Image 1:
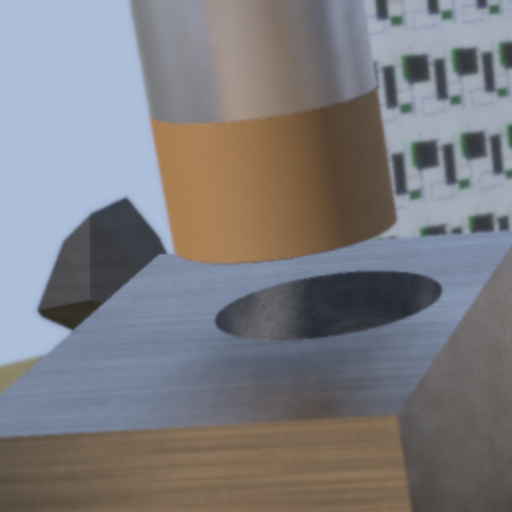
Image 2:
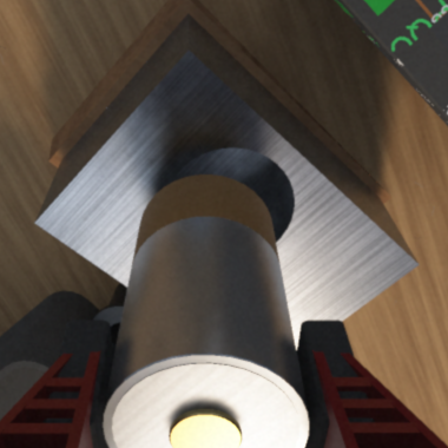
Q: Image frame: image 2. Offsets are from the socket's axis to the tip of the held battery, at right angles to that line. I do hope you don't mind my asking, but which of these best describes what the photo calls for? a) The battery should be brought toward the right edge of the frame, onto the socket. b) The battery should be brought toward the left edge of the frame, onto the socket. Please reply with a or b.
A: a
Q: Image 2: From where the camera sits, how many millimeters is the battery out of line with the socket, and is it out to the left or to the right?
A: 6.6 mm, to the left
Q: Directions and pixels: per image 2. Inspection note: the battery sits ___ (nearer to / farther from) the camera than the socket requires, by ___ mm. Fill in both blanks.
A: Farther from, 1.3 mm
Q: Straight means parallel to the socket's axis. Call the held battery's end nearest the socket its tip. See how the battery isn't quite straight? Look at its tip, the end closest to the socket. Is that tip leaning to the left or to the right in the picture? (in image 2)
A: Right
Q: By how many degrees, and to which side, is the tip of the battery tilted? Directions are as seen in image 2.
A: 2° to the right
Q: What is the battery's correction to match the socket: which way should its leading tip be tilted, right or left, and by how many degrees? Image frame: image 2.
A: Left, 2 degrees
